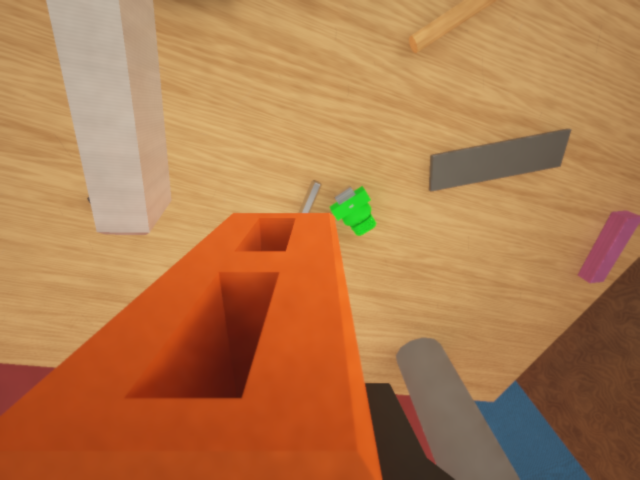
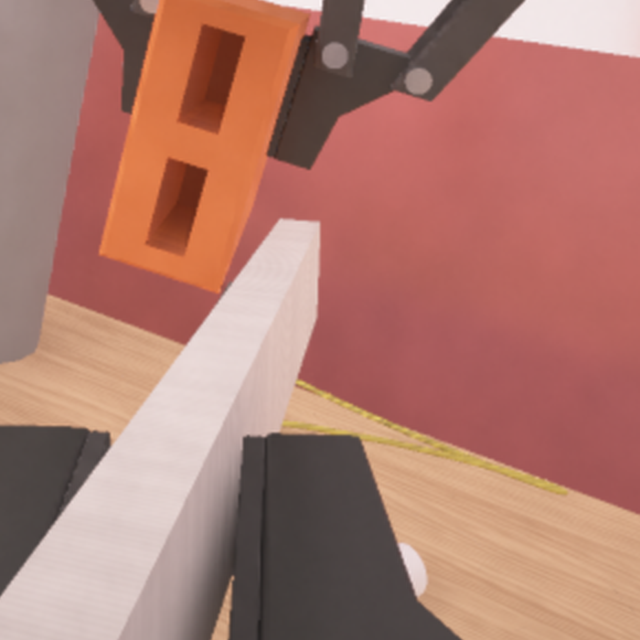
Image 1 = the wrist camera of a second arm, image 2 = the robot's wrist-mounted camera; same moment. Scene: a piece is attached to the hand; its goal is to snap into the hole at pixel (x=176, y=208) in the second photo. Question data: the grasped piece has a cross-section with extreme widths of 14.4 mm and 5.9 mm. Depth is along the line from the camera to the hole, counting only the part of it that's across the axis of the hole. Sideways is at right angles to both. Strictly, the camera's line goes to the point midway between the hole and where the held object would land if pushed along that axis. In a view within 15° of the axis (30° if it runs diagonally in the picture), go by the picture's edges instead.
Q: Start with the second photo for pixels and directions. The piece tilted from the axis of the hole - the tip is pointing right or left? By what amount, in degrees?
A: right, 8 deg

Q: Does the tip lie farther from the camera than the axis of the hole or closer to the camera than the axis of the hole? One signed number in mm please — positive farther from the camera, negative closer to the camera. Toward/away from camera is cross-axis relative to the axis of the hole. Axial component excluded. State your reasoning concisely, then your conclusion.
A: The second photo: tip at (299, 266), hole at (176, 208)
The first photo: tip at (141, 217), hole at (270, 231)
Let g be the gap along the axis, d the offset away from the second photo's camera, and s the offset to the right in the second photo
s ≈ 20.4 mm
In the second photo it looks -3.7 mm out along the axis: 0.42 g + 0.88 d - 0.23 s = -3.7
In the first photo it looks 3.4 mm out along the axis: 0.95 g + 0.31 d + 0.09 s = 3.4
Solving: g = 1.5 mm, d = 0.4 mm
So: +0.4

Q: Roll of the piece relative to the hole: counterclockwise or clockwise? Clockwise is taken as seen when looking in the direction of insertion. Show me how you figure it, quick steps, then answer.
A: Across its tip, its midline runs from (283, 264) to (314, 267)
Matched to the hole, that would run from (284, 260) to (314, 271)
So it's rolled about 16° counterclockwise
So: counterclockwise

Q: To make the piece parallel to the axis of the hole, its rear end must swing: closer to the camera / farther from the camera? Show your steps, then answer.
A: Tip at (299, 266)
50 mm back along its center line: (178, 514)
If it were straight, that would be at (257, 587)
The difference has a component of 29.7 px closer to the camera
At about 11.7 px/mm, that's 29.7 / 11.7 = 2.5 mm
Its rear end leans asin(2.5 / 50) = 3° that way, so its tip points farther from the camera
So: farther
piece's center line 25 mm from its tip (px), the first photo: (112, 18)
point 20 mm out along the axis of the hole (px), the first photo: (259, 79)
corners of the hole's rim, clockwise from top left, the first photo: (259, 218), (295, 218), (285, 251), (234, 251)
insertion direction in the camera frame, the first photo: [0.00, 0.94, 0.35]
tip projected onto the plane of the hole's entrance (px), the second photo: (299, 261)
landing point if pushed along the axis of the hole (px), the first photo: (143, 227)
